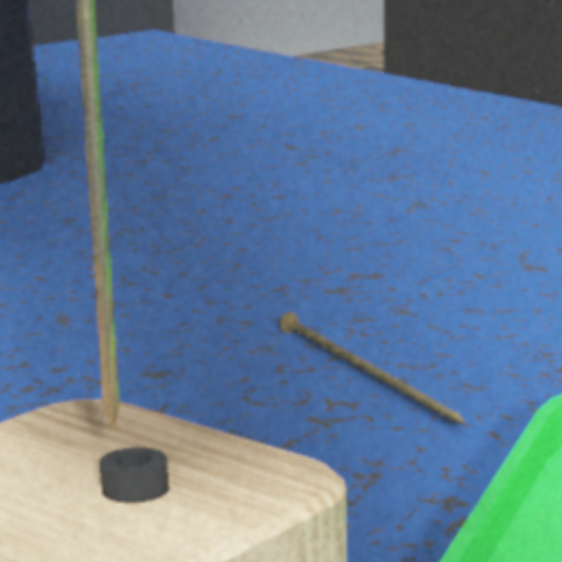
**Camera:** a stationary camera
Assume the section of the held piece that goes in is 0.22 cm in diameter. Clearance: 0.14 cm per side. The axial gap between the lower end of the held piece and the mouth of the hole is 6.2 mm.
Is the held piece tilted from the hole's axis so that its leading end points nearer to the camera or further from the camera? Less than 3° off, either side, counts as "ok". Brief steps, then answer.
If it were straight, the held piece would be seen about 69° from end-on
It's seen about 65° from end-on
Its back end leans 69 - 65 = 4° nearer to the camera, so its leading end points further from the camera
Answer: further

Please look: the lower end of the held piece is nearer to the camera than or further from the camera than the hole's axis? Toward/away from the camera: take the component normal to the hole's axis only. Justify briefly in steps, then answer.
Leading end at (112, 427), hole at (133, 459)
Gap along the axis ≈ 6.2 mm
Pushed straight in, it lands at (116, 470)
Its miss has a component of 9.4 px nearer to the camera
Scale that way ≈ 2.77 px/mm
Offset = 9.4 / 2.77 = 3.4 mm
Answer: nearer

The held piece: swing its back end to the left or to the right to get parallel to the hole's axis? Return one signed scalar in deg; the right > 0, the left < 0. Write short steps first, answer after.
Leading end at (112, 427)
50 mm back along its center line: (87, 34)
If it were straight, that would be at (77, 29)
The difference has a component of 9.8 px to the right
At about 8.55 px/mm, that's 9.8 / 8.55 = 1.1 mm
Its back end leans asin(1.1 / 50) = 1° that way, so its leading end points to the left
Answer: -1

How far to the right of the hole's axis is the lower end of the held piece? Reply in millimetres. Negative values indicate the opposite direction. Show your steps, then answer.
Leading end at (112, 427), hole at (133, 459)
Gap along the axis ≈ 6.2 mm
Pushed straight in, it lands at (116, 470)
Its miss has a component of 17.2 px to the left
Scale that way ≈ 7.34 px/mm
Offset = 17.2 / 7.34 = 2.3 mm
Answer: -2.3
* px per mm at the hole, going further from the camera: 2.7
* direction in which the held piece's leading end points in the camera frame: [-0.01, 0.83, 0.56]
